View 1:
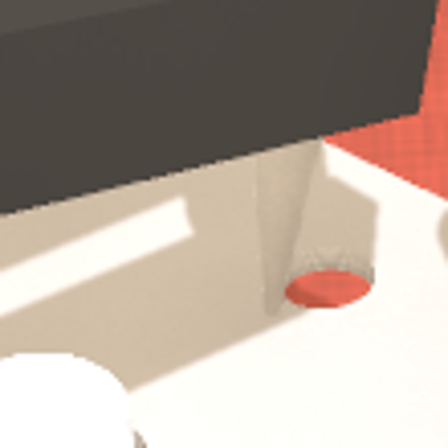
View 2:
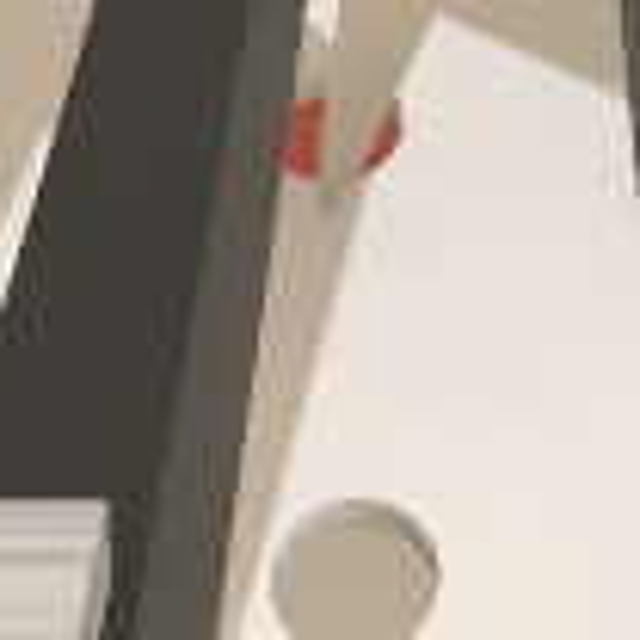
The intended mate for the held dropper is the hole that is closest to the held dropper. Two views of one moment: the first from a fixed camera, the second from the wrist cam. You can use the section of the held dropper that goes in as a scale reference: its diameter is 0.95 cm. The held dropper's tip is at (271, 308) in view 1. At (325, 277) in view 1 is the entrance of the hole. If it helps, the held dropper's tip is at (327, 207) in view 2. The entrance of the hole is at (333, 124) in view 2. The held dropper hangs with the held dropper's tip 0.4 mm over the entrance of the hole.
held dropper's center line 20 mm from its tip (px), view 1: (283, 174)
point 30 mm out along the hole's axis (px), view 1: (305, 36)
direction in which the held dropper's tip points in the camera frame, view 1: [-0.14, 0.53, 0.84]
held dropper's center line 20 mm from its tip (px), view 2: (379, 29)
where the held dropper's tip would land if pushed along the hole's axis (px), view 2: (327, 210)
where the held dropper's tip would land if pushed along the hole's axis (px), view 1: (271, 311)

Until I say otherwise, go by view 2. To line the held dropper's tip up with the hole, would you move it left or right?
right

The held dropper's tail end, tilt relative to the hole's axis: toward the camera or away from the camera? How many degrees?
toward, 2°

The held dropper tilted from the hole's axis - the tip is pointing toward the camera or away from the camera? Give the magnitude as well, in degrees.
away, 2°

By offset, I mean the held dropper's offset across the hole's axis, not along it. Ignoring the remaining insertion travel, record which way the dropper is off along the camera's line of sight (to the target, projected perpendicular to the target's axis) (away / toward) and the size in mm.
Toward, 8 mm

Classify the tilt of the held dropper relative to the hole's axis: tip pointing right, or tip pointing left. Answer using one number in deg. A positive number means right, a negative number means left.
-13

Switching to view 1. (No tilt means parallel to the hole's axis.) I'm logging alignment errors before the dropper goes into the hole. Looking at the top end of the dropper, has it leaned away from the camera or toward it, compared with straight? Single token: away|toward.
toward

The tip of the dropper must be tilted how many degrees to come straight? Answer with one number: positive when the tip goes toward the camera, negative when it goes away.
+10°

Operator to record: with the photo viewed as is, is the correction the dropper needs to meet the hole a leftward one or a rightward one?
Rightward

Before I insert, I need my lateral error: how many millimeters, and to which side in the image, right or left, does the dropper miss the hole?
6 mm, left
